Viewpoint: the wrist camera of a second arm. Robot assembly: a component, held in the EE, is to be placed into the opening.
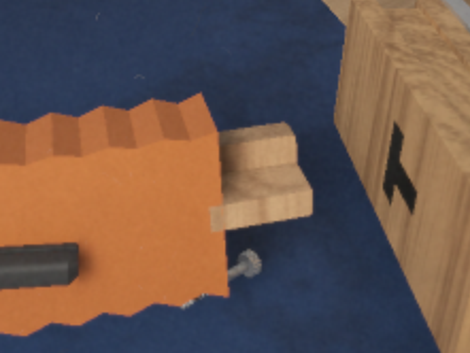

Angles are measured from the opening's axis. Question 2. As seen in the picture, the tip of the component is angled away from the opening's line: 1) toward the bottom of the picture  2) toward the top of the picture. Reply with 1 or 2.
2

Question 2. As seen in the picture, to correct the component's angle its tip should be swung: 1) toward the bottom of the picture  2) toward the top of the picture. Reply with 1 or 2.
1

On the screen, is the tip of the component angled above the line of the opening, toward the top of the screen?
Yes

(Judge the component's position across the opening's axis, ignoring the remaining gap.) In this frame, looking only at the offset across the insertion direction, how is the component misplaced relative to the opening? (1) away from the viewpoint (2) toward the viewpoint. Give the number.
2

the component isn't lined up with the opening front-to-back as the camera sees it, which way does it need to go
back, away from the camera
